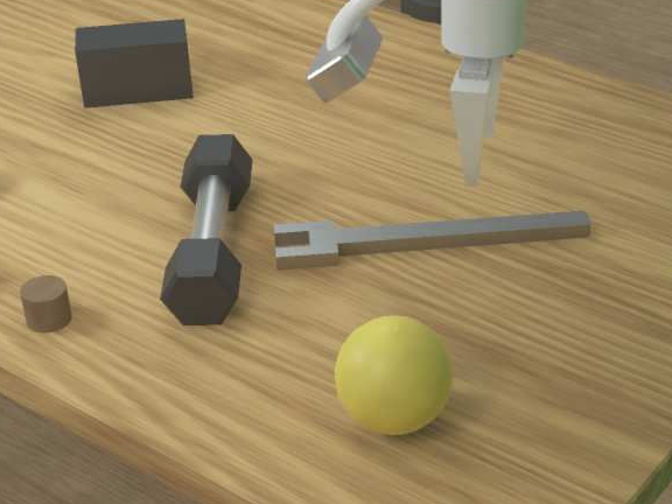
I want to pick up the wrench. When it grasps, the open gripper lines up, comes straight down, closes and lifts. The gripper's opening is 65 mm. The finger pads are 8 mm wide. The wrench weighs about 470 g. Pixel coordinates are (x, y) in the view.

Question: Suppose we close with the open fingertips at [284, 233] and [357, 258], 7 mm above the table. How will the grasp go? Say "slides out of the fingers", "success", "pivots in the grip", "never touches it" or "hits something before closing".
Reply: hits something before closing
